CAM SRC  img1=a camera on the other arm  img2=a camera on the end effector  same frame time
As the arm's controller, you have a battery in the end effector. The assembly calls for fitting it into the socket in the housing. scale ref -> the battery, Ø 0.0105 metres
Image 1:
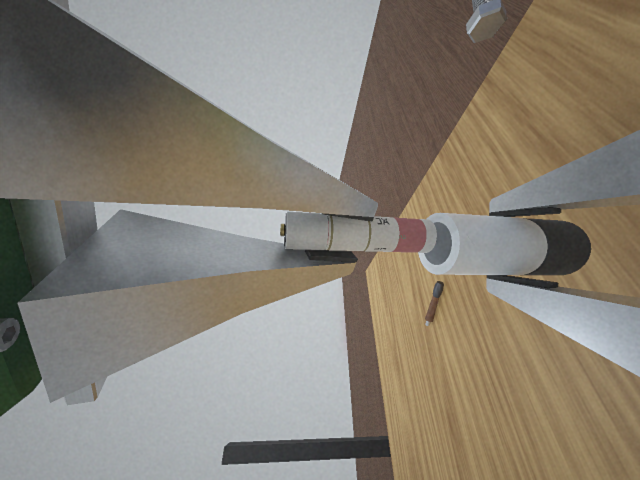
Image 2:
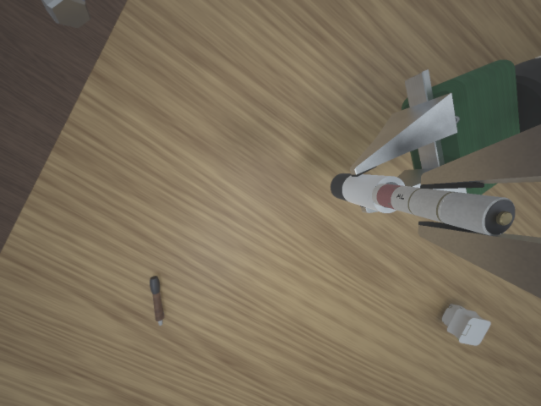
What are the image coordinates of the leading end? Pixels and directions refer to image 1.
(426, 236)

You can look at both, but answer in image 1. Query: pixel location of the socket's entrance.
(435, 243)

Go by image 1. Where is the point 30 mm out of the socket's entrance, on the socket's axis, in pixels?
(337, 239)

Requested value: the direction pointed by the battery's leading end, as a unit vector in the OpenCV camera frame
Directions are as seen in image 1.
[0.98, 0.04, 0.18]

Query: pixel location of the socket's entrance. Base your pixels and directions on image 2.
(389, 195)

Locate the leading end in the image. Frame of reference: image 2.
(381, 194)

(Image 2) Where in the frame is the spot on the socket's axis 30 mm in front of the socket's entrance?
(456, 207)

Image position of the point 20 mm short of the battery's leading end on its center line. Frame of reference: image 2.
(418, 201)

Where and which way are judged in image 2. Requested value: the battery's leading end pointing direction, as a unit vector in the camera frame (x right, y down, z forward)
[-0.16, -0.18, 0.97]

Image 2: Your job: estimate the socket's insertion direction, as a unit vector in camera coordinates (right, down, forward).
[-0.16, -0.18, 0.97]

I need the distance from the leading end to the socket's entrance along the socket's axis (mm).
0.2

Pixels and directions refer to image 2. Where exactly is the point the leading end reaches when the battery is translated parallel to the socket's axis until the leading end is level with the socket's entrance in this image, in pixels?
(380, 194)

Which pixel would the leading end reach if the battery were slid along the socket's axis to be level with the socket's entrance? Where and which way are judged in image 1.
(427, 236)

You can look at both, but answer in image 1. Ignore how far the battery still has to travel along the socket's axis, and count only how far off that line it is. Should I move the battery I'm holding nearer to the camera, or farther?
I should move it nearer.

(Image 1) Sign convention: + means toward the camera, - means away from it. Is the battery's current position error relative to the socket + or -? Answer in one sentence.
The error is -.

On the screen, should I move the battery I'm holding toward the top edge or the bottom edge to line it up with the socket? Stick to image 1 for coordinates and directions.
bottom

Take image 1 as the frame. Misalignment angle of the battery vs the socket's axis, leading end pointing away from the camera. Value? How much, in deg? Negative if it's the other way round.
0
